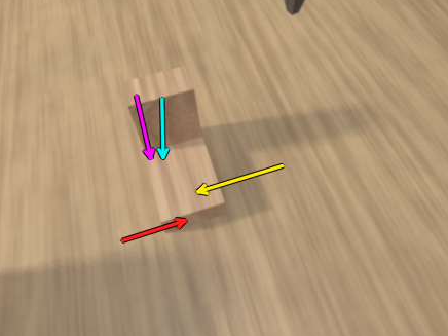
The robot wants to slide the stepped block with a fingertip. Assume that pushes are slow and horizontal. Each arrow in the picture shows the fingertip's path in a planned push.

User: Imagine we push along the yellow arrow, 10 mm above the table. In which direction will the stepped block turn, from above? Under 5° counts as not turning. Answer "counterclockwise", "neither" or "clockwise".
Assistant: clockwise
